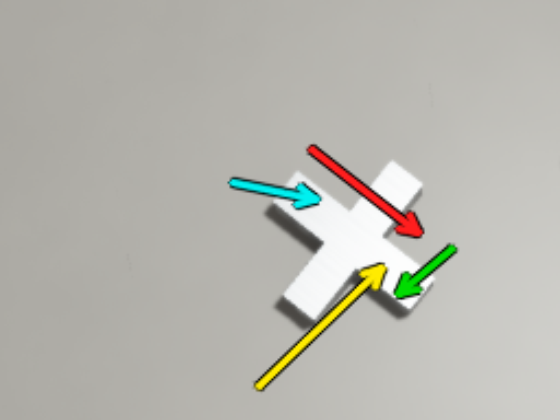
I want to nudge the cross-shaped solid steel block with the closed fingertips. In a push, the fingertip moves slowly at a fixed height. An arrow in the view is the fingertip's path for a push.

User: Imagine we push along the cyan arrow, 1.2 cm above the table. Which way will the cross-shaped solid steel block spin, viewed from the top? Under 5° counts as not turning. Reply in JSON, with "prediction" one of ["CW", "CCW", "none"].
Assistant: {"prediction": "CW"}
